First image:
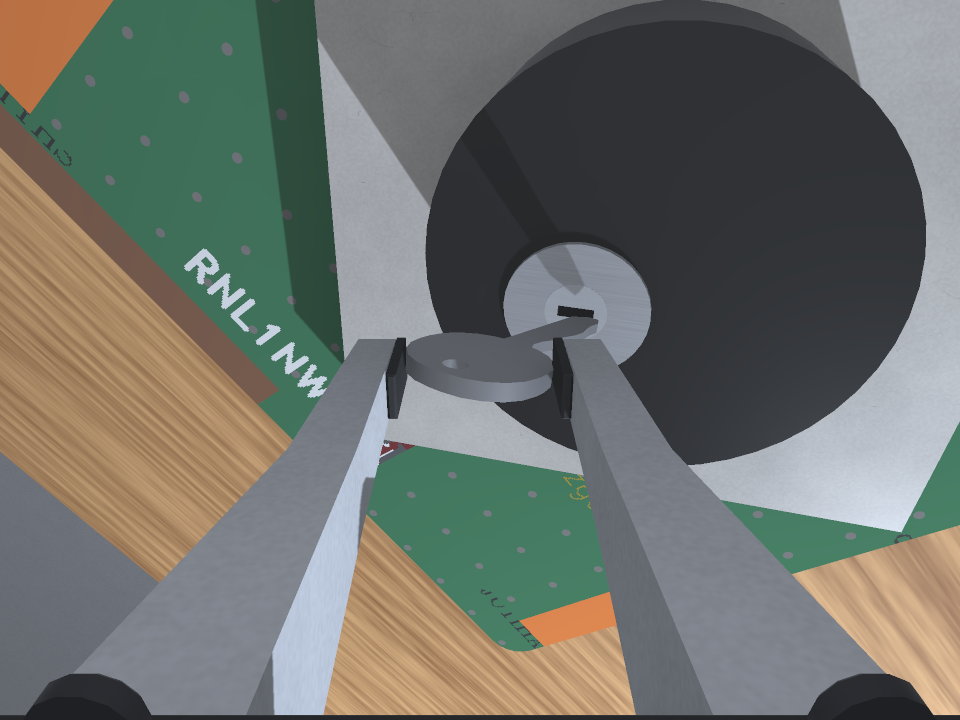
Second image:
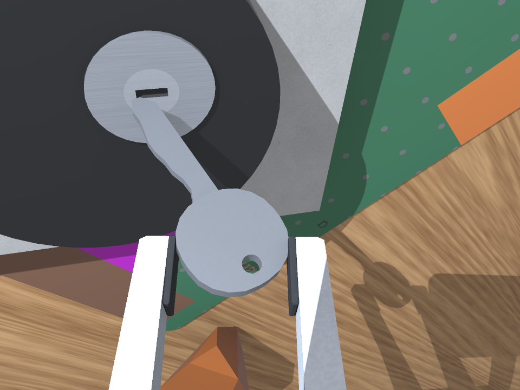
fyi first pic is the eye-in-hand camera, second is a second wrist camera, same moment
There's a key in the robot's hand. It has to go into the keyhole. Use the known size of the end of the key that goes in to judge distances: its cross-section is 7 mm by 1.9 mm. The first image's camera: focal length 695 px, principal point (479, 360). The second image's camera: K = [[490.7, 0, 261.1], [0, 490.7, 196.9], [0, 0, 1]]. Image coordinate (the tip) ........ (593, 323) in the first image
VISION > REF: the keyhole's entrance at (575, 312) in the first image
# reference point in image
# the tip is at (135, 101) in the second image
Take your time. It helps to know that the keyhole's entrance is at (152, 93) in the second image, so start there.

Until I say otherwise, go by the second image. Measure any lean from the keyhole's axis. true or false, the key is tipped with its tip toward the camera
true

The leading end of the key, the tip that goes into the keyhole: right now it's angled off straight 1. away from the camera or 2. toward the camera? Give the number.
2

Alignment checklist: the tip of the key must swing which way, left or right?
right

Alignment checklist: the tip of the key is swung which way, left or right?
left

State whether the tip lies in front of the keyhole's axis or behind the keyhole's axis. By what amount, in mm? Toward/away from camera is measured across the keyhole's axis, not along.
0 mm

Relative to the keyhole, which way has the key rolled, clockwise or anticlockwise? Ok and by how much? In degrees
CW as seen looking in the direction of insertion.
Anticlockwise, 1 degree

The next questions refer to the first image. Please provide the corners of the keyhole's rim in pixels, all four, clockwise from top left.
(558, 305), (594, 310), (592, 320), (557, 315)

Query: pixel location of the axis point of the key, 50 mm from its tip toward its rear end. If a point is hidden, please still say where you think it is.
(445, 376)

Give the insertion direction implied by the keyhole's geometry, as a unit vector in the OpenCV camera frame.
[0.22, -0.53, 0.82]

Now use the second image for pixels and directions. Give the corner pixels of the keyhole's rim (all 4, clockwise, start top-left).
(135, 90), (167, 87), (168, 96), (136, 98)

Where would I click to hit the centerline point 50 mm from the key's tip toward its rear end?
(256, 275)

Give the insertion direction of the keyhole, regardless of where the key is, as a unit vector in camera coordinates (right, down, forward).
[-0.24, -0.71, 0.67]

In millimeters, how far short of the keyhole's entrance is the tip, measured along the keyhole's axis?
3 mm

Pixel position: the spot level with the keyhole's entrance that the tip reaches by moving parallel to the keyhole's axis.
(135, 94)

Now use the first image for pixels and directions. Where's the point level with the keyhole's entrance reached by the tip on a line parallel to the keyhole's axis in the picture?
(594, 316)
